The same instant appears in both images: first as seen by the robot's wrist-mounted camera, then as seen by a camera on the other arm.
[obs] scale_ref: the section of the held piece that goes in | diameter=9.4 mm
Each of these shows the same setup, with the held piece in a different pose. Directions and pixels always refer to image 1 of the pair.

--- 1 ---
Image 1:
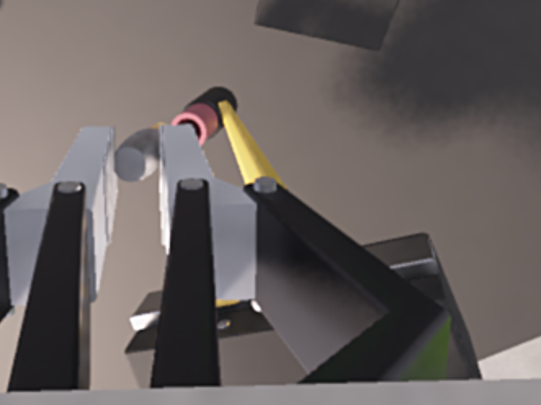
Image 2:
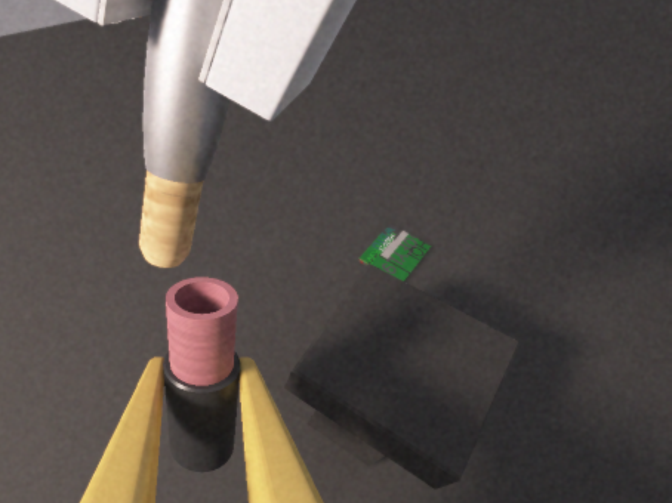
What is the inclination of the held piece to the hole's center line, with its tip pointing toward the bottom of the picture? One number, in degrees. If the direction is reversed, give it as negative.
6

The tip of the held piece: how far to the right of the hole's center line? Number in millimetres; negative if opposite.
-8

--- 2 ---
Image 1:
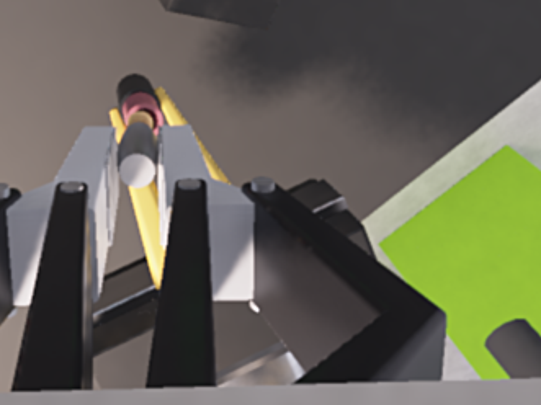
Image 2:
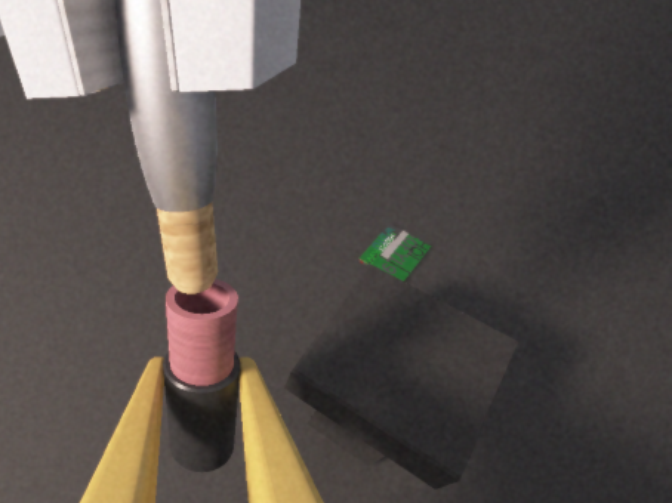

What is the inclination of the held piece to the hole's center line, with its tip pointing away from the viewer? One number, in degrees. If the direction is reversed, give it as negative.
2

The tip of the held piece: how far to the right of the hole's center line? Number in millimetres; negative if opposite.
-2

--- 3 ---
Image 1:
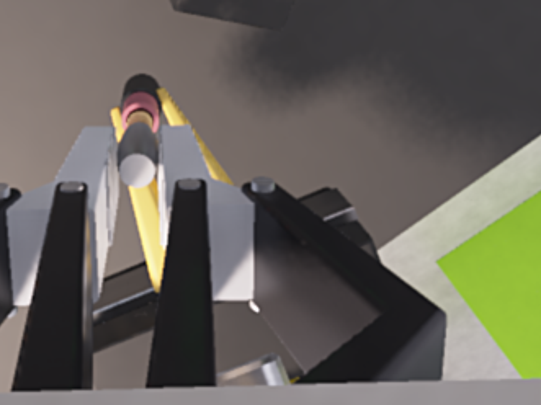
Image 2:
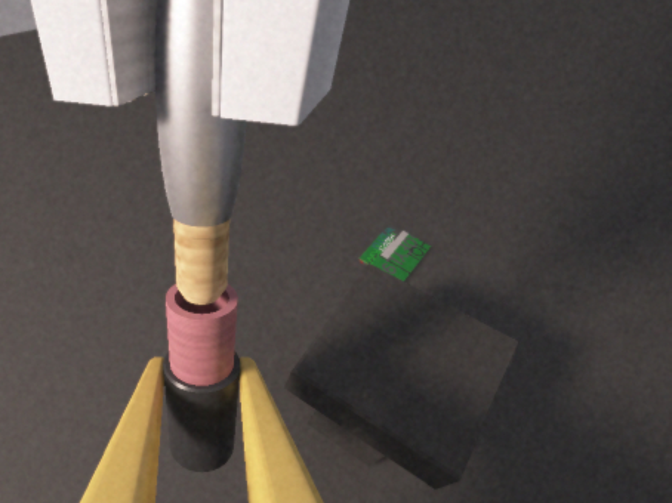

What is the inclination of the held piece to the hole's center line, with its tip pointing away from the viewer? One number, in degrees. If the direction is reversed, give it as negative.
0

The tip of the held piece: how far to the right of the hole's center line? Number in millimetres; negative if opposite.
0
